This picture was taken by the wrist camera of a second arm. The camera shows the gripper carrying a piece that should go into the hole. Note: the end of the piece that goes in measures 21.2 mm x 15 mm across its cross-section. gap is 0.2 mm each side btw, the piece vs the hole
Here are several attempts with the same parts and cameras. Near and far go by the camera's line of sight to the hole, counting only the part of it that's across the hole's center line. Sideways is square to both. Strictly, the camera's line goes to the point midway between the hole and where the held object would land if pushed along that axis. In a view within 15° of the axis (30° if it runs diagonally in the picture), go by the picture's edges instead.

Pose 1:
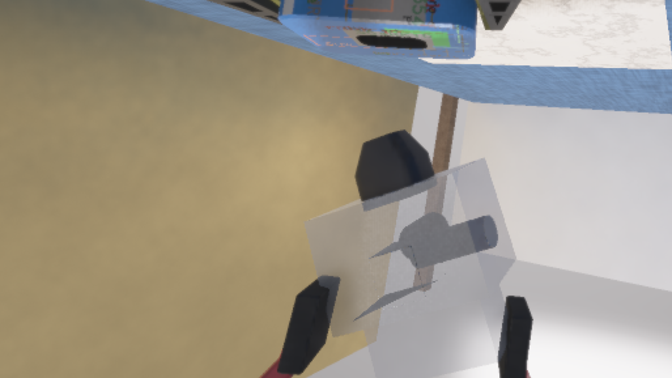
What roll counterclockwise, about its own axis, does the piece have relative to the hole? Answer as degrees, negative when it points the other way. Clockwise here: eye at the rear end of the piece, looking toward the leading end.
23.8
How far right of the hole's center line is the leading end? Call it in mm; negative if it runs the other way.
0.1
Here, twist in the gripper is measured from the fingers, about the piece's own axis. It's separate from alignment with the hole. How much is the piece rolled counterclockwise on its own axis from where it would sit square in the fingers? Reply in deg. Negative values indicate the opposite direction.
23.3
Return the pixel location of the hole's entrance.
[393, 42]
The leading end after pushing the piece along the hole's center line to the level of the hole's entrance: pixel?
[393, 42]
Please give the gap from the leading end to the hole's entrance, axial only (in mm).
30.5 mm

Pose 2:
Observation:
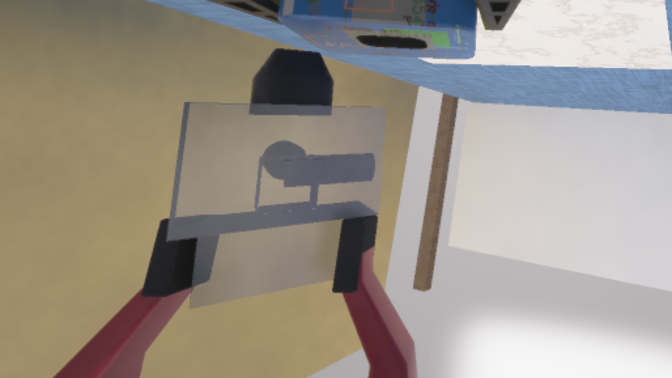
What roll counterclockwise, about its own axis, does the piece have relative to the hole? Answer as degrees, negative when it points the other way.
-28.4
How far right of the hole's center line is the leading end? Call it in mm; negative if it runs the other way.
-27.4
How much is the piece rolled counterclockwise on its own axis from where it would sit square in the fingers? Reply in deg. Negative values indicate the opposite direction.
-28.5
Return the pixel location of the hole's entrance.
[393, 42]
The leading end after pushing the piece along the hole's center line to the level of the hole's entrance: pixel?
[299, 35]
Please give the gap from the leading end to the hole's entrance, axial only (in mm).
5.2 mm

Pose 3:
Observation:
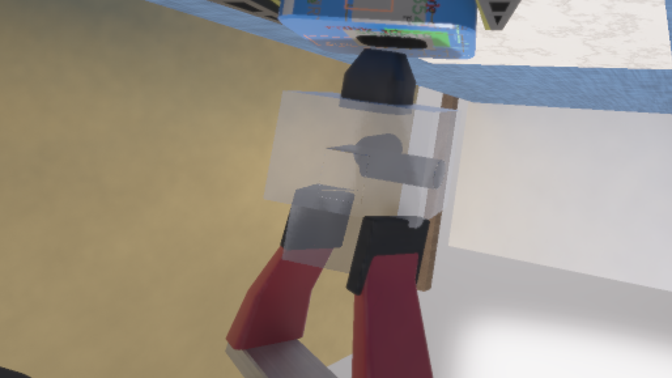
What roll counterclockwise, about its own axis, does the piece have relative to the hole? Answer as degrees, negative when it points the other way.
16.8
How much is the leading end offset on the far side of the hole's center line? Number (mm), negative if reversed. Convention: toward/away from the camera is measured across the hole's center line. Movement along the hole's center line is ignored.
2.3
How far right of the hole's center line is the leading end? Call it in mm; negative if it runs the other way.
-2.1
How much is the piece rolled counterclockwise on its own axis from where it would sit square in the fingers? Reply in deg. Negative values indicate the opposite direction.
-30.8
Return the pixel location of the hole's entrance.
[393, 42]
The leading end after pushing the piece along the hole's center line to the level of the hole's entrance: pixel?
[386, 43]
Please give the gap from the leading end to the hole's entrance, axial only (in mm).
2.7 mm

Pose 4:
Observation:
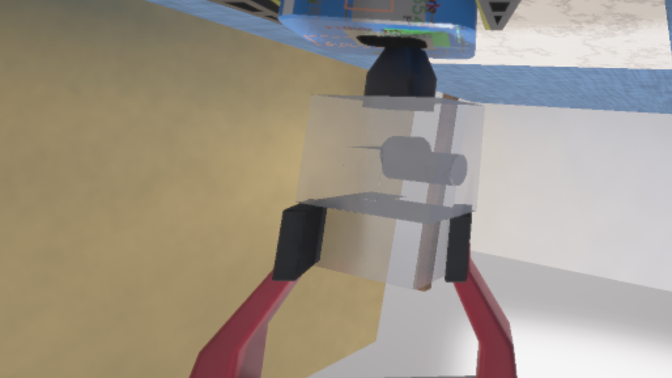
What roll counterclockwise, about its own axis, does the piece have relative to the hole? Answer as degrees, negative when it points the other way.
31.0
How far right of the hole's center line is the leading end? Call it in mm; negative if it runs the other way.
4.0
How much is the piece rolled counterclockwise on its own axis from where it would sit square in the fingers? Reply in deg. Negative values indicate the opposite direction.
31.0
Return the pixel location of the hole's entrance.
[393, 42]
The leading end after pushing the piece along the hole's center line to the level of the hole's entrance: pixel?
[406, 43]
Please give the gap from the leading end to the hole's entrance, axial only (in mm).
2.2 mm

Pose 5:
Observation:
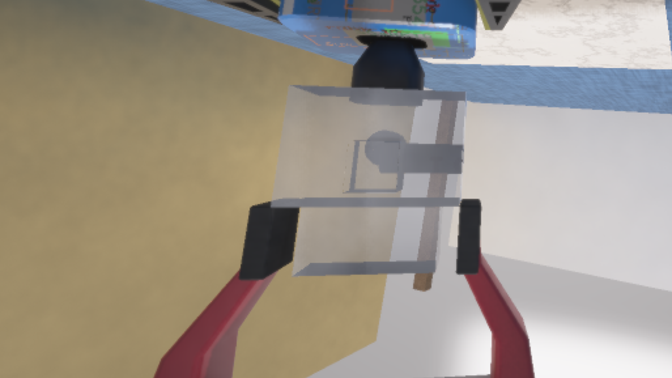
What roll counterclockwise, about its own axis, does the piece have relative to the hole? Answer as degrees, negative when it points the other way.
0.0
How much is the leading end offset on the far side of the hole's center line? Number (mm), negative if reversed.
0.0
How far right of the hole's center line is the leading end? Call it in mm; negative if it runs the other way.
0.0
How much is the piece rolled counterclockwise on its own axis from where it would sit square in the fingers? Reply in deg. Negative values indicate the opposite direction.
0.0
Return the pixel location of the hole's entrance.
[393, 42]
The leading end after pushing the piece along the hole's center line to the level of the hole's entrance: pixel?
[393, 42]
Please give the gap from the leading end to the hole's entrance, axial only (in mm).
0.4 mm

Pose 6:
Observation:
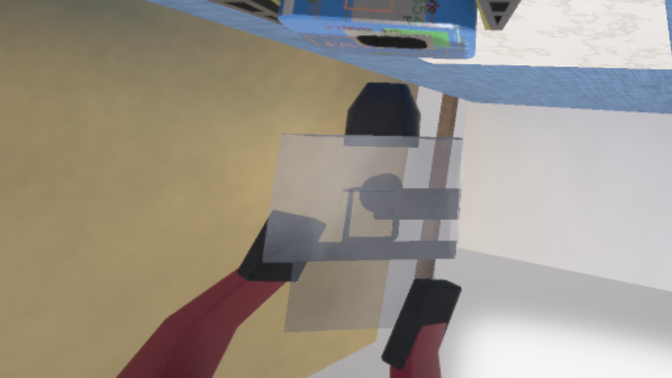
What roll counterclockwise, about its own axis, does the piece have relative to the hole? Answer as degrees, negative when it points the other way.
0.0
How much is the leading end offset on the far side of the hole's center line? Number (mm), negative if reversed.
0.1
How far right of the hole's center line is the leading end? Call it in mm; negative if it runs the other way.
-0.2
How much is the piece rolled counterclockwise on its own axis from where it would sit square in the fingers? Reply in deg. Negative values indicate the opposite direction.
-28.2
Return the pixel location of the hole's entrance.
[393, 42]
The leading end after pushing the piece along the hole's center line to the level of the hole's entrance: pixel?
[392, 42]
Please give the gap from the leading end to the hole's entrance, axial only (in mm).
14.1 mm

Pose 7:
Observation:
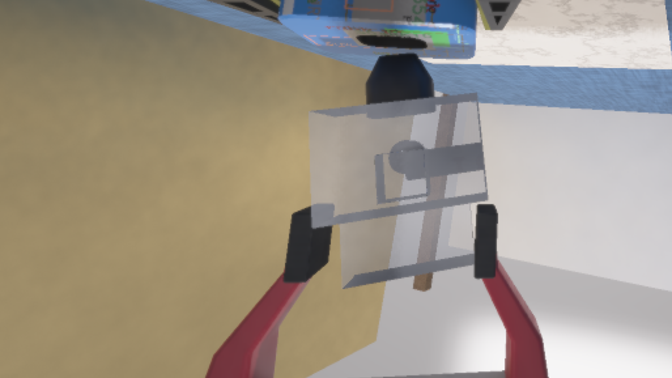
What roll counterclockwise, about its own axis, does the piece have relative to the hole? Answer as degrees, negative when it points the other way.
0.0
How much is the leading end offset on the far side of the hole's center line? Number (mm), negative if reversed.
5.2
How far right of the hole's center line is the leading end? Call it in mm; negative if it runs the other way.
2.2
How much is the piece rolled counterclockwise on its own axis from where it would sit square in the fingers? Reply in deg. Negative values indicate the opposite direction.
0.0
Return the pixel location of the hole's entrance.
[393, 42]
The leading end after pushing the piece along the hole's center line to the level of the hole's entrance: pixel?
[399, 46]
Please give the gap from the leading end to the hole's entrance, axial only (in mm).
3.6 mm

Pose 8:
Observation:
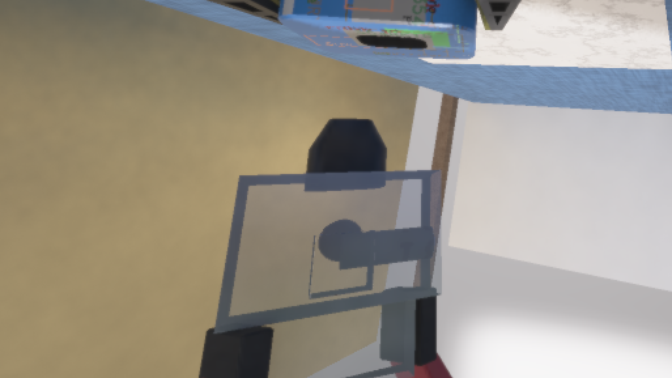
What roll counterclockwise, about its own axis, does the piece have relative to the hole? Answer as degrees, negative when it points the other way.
-19.5
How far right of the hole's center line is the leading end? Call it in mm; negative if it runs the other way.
-10.1
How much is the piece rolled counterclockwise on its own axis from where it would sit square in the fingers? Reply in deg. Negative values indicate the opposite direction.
26.5
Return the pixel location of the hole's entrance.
[393, 42]
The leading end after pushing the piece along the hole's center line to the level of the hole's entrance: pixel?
[360, 39]
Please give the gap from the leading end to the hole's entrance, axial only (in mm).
26.4 mm
